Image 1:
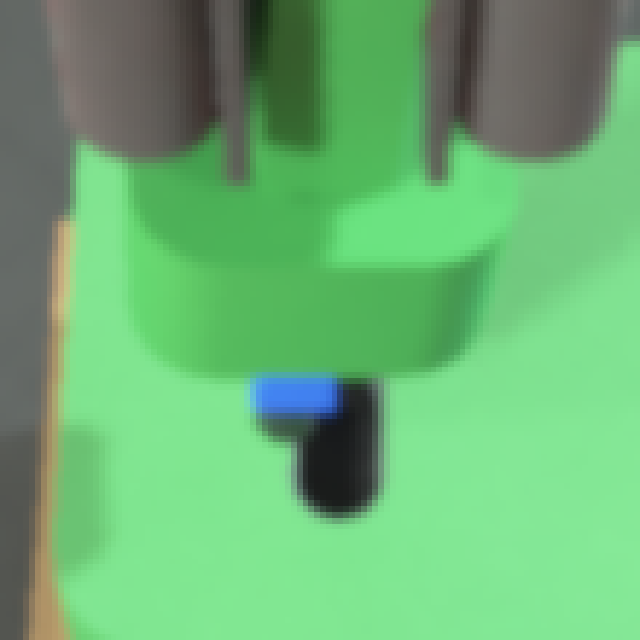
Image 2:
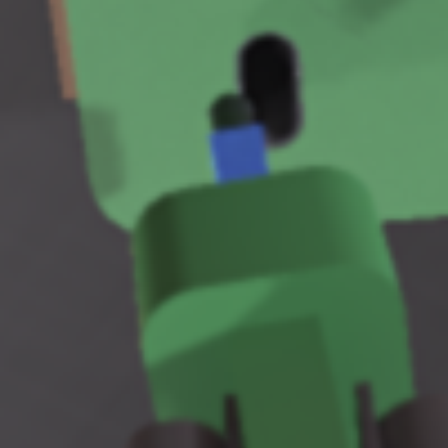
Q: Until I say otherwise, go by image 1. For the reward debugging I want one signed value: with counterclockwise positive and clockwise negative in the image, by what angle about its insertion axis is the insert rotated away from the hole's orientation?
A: 4°
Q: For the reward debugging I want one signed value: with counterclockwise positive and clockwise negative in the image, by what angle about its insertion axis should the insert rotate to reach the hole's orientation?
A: -4°
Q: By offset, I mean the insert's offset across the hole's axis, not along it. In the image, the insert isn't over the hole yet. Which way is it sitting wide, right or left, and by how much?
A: Left, 3.1 mm
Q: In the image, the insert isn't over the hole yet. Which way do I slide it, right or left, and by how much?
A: Right, 3.1 mm
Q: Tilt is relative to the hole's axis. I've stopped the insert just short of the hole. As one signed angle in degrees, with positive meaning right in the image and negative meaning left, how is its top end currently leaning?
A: 3°
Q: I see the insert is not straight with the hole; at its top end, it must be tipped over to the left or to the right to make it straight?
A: It must be tipped to the left.
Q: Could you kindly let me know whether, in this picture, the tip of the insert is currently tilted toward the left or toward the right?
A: The tip is tilted toward the left.
